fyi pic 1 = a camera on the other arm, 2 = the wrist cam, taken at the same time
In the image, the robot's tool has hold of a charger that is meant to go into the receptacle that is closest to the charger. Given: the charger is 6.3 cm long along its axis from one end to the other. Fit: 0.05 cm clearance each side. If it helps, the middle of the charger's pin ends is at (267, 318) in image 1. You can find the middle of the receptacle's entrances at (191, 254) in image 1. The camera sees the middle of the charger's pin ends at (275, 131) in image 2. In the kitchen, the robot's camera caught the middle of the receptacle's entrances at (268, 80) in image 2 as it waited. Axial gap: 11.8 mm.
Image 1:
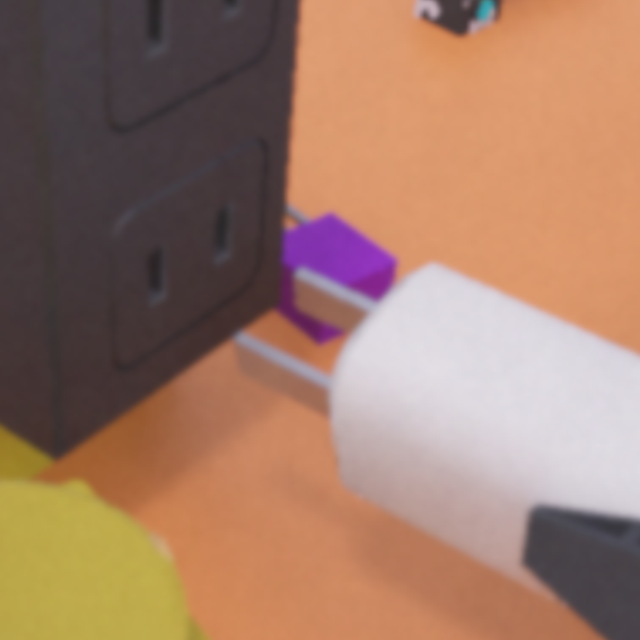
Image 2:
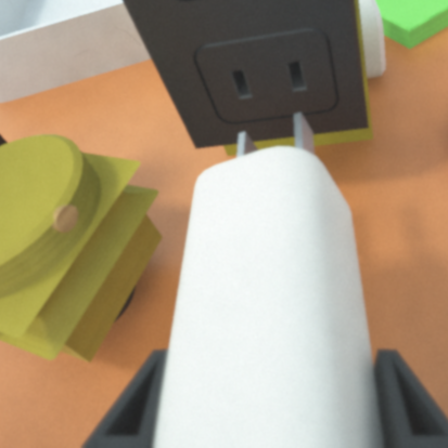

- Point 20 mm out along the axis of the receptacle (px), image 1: (316, 321)
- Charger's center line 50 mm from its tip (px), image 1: (622, 494)
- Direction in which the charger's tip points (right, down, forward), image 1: [-0.82, -0.44, 0.37]
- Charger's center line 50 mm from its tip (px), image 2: (275, 395)
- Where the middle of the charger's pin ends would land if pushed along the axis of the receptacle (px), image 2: (277, 95)
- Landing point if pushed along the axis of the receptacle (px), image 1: (196, 280)
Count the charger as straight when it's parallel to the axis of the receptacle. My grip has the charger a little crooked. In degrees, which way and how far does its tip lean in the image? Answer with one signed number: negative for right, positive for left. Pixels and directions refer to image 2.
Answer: 2°
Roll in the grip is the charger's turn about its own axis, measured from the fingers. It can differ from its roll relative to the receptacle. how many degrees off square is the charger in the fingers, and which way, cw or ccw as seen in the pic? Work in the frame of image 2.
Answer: 26° ccw
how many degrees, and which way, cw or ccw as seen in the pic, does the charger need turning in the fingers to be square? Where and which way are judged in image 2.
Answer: 26° cw
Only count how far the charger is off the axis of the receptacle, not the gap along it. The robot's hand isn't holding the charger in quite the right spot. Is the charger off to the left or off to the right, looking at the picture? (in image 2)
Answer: It's off to the right.
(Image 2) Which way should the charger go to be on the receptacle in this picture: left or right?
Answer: left
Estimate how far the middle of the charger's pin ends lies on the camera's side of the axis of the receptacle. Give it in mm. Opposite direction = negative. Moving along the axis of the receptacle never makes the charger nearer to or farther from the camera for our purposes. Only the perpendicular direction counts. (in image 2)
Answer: -4.1
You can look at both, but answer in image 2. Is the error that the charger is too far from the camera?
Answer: Yes
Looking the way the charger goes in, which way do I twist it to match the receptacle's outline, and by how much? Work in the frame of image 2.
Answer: Clockwise, 13°
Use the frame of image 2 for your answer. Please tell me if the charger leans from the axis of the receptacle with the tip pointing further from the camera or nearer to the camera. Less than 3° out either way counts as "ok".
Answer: ok
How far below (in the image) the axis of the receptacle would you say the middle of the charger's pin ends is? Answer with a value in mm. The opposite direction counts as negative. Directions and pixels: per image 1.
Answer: 2.5
